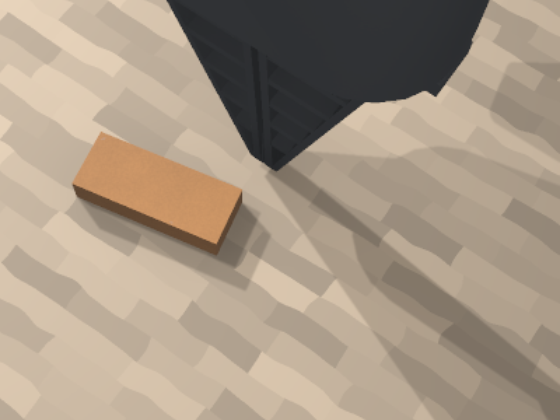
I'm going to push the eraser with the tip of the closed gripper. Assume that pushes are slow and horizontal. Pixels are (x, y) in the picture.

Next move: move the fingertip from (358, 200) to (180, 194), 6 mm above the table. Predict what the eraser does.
It slides along with almost no turn.
